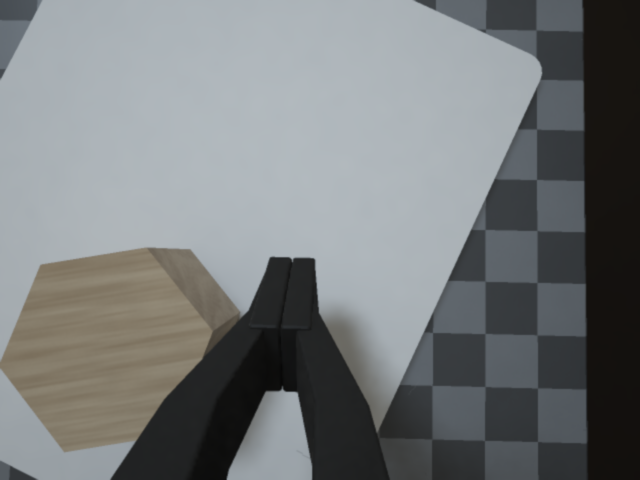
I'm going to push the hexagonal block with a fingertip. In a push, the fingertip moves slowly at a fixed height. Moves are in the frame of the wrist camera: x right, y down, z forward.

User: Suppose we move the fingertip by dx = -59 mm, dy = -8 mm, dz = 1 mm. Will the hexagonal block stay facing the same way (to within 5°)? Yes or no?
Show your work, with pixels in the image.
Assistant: The push goes from [292, 285] to [130, 263].
In the image, it goes mostly left.
The center of mass is at [137, 334]. Projected to the push's height, it's at [121, 341].
The push's line passes above the center of mass.
Pushing left, above the center of mass, turns it counterclockwise.
Answer: No

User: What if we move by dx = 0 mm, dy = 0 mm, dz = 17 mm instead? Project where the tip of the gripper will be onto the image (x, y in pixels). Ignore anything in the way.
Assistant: [296, 280]
